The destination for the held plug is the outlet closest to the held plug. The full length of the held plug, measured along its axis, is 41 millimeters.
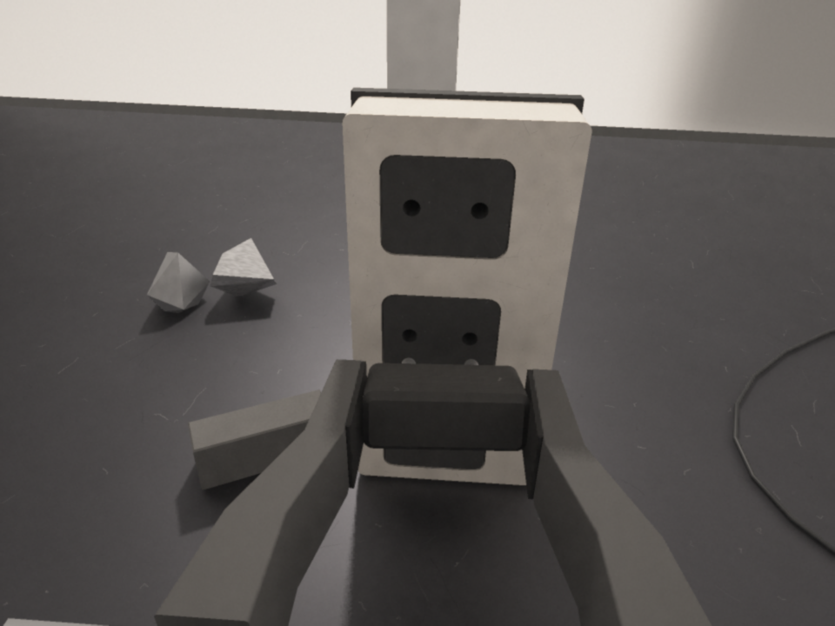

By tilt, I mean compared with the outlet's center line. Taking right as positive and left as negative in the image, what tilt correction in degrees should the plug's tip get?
3.2°
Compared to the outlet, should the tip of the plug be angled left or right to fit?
Right.
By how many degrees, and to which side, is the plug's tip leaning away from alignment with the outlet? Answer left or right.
3.2 degrees, left
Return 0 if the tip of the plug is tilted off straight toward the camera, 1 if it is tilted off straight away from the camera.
1
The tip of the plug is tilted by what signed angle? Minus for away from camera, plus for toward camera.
-15.6°
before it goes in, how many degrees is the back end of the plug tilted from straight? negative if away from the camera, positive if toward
+15.6°
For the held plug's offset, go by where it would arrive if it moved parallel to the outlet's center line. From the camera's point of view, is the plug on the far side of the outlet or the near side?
The far side
